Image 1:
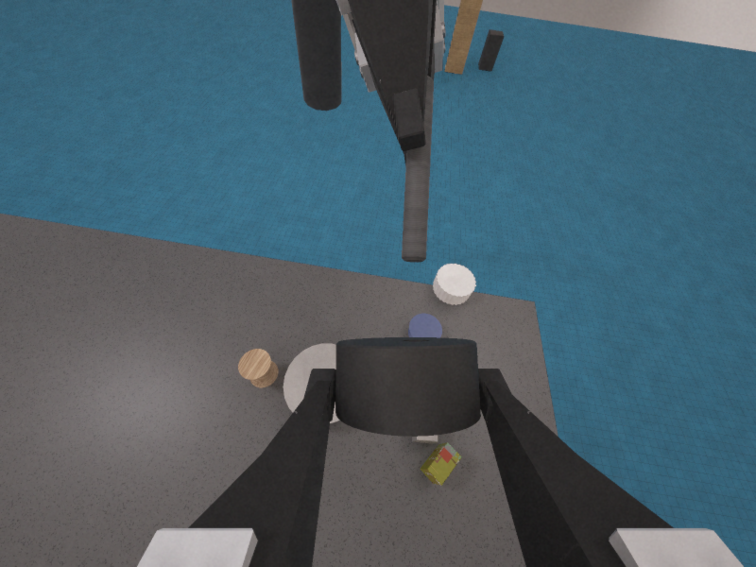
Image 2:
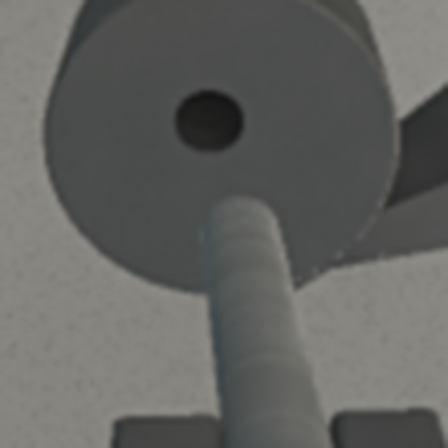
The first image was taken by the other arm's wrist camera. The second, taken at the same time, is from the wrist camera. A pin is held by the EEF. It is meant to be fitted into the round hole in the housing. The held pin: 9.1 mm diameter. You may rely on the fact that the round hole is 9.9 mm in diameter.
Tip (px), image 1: [413, 261]
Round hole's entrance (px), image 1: [416, 340]
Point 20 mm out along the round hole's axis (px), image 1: [414, 287]
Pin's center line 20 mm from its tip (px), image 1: [416, 208]
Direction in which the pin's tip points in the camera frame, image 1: [-0.05, 1.00, -0.05]
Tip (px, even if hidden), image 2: [237, 228]
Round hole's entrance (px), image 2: [209, 121]
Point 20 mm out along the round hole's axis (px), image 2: [206, 191]
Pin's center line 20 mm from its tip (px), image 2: [253, 314]
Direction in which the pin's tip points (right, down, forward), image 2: [-0.02, -0.29, 0.96]
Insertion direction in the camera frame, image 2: [0.05, -0.37, 0.93]
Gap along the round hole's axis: 29.3 mm
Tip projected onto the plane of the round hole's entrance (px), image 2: [236, 120]
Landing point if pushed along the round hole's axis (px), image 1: [415, 341]
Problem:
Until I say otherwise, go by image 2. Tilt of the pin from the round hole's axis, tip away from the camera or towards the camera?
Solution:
Away
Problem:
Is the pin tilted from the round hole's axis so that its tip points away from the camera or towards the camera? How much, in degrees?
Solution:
5 deg away
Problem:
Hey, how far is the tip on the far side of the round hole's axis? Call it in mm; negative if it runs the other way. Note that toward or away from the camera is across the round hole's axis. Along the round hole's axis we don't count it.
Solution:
-0.3
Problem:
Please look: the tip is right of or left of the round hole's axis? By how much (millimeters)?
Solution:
3.8 mm right
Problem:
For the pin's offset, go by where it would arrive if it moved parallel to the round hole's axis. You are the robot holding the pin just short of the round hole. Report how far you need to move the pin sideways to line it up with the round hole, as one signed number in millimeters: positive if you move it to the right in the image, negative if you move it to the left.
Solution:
-3.8 mm
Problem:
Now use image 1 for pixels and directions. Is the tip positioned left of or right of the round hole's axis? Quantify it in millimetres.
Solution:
0.1 mm left
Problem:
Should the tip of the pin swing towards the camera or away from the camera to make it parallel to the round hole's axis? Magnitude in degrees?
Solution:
4 deg towards
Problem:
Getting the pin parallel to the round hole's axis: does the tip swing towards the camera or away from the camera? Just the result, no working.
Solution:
Towards
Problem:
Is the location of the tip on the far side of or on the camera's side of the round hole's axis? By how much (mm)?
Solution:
3.8 mm to the camera's side
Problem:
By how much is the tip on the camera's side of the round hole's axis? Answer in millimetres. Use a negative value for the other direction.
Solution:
3.8
